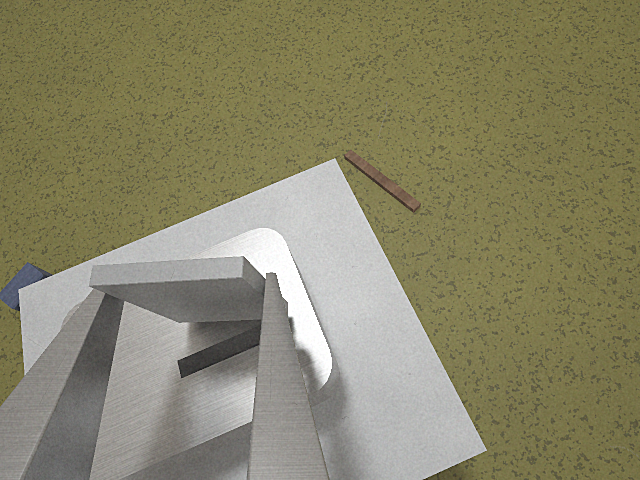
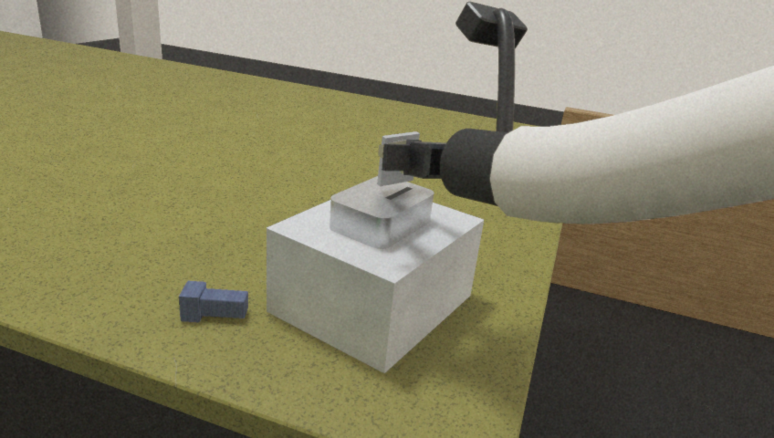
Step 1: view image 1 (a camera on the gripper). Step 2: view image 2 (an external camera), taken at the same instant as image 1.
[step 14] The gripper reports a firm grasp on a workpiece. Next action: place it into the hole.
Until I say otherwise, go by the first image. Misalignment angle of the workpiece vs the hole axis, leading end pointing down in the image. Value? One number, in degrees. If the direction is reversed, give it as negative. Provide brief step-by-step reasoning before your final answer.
Leading end at (233, 312)
50 mm back along its center line: (167, 272)
If it were straight, that would be at (172, 261)
The difference has a component of 11.1 px down in the image
At about 3.69 px/mm, that's 11.1 / 3.69 = 3.0 mm
Its rear end leans asin(3.0 / 50) = 3° that way, so its leading end points up in the image
Answer: -3

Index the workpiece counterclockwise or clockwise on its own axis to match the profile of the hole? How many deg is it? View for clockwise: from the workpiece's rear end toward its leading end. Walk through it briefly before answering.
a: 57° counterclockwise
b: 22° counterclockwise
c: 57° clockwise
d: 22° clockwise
Across its leading end, its midline runs from (232, 320) to (233, 305)
Matched to the hole, that would run from (235, 320) to (231, 305)
So it's rolled about 22° clockwise
Answer: b

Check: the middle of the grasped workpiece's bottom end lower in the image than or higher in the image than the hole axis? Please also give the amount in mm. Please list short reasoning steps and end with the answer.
Leading end at (233, 312), hole at (232, 346)
Gap along the axis ≈ 7.2 mm
Pushed straight in, it lands at (239, 317)
Its miss has a component of 28.5 px up in the image
Scale that way ≈ 2.69 px/mm
Offset = 28.5 / 2.69 = 10.6 mm
Answer: higher, 10.6 mm

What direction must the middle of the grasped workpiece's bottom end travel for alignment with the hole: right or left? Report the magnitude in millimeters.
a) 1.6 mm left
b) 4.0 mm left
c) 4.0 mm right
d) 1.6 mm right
a
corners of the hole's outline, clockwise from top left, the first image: (177, 360), (282, 315), (288, 332), (181, 378)
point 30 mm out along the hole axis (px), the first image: (201, 327)
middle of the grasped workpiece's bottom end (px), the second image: (395, 182)
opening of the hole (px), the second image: (399, 193)
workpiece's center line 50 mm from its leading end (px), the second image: (401, 136)
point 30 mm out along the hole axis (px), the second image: (402, 164)
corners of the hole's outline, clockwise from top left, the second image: (384, 197), (407, 186), (413, 188), (390, 199)
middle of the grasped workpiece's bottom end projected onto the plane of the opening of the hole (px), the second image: (394, 189)
